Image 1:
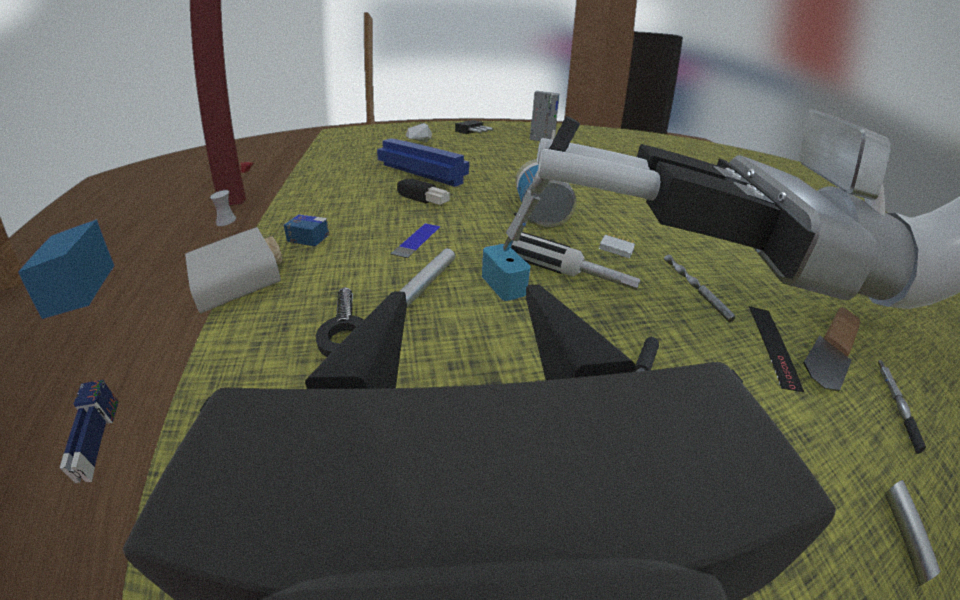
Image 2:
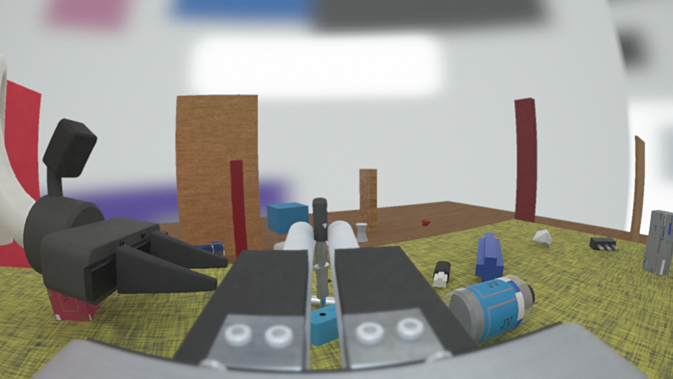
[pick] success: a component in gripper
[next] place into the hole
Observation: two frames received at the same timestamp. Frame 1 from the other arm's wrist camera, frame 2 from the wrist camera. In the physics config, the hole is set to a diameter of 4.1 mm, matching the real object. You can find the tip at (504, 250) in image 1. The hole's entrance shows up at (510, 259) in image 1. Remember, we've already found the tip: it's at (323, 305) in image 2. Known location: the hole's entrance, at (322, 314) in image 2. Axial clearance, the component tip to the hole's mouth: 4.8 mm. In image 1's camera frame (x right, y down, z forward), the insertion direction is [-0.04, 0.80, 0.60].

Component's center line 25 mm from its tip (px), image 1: (525, 210)
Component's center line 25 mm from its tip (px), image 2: (322, 277)
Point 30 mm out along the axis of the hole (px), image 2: (321, 271)
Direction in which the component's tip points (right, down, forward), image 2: [0.00, 0.91, 0.42]
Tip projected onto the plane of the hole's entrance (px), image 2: (323, 311)
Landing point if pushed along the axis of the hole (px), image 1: (503, 258)
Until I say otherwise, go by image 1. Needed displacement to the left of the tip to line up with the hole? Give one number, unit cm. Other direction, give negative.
-0.33
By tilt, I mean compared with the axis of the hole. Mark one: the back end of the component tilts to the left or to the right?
right
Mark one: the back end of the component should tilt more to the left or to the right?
left
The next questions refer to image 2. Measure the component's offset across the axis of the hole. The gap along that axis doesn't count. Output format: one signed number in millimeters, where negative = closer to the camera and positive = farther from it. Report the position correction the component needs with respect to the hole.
-3.3
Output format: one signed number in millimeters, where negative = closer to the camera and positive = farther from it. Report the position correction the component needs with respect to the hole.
-3.3
